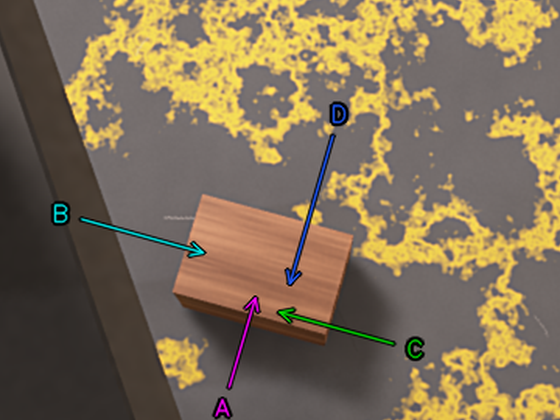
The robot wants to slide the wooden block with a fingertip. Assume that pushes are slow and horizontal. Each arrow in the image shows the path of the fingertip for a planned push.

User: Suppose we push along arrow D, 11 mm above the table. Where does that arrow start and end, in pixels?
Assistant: From (332, 135) to (290, 283)

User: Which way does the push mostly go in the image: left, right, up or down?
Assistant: down

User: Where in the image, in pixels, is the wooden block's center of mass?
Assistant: (265, 272)

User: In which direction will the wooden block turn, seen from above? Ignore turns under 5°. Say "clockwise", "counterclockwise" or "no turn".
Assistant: clockwise
